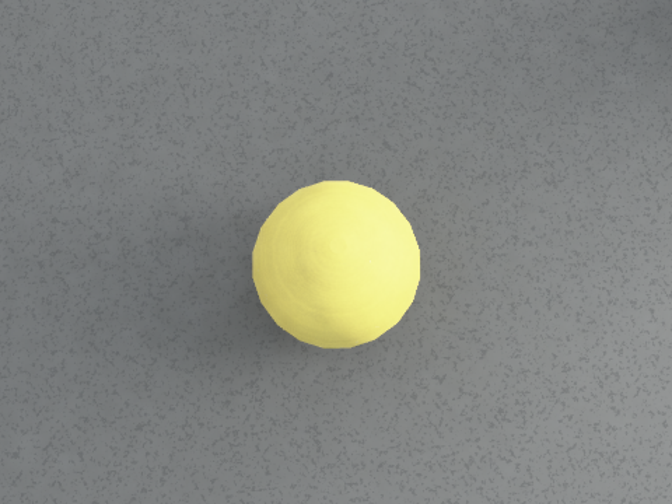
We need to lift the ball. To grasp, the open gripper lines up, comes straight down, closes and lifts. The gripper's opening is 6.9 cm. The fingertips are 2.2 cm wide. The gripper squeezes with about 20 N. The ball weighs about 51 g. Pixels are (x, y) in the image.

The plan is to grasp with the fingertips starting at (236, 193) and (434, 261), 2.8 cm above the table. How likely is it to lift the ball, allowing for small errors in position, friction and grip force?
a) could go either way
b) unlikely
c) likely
c
